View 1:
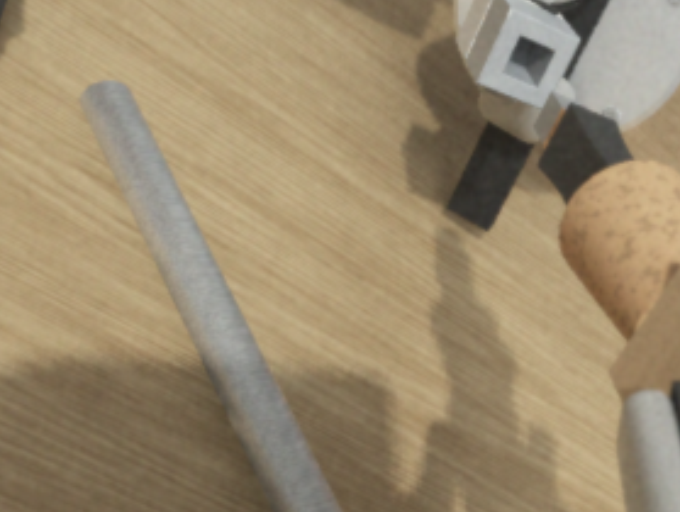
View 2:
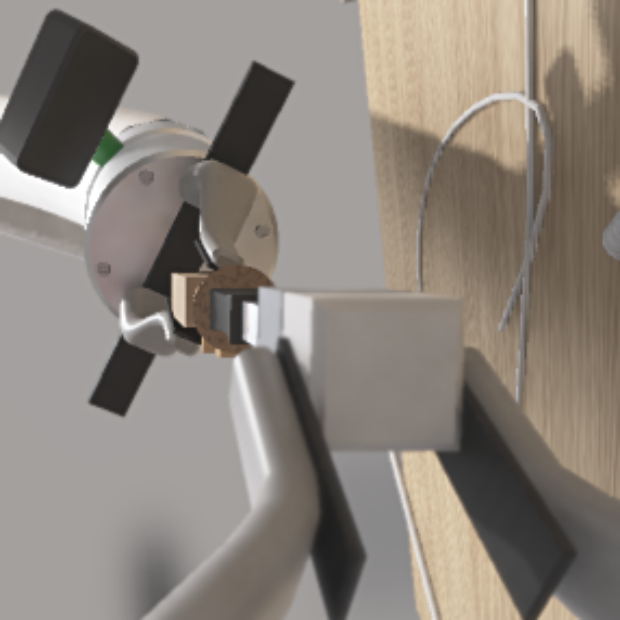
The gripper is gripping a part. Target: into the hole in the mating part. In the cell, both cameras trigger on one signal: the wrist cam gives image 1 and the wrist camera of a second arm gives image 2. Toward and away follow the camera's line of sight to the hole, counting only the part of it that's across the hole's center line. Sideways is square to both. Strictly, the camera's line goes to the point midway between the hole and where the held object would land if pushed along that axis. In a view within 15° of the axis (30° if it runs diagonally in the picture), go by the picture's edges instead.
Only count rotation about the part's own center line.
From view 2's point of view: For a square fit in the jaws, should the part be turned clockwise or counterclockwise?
clockwise
